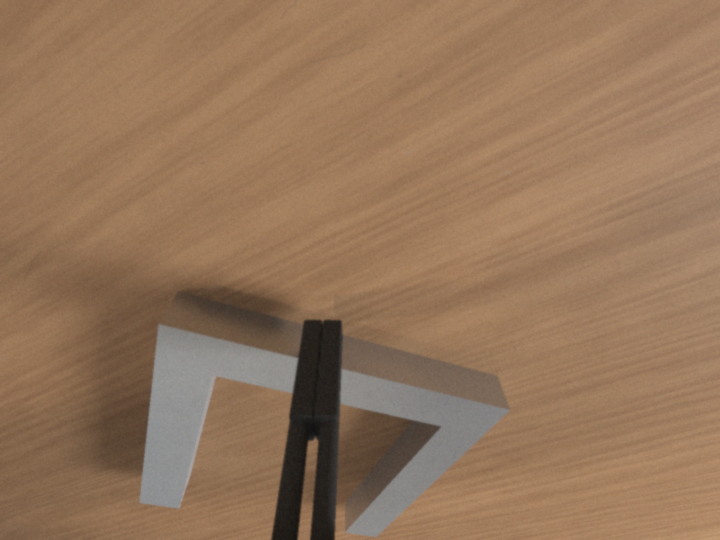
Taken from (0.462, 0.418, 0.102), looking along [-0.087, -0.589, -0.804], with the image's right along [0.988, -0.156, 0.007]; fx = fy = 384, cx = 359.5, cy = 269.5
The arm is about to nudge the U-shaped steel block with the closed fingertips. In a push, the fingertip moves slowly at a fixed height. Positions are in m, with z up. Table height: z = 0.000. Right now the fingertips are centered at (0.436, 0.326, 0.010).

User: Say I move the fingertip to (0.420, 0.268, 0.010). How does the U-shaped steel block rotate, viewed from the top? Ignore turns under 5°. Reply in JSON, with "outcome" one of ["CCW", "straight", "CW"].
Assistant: {"outcome": "straight"}

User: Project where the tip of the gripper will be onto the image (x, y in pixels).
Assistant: (316, 430)
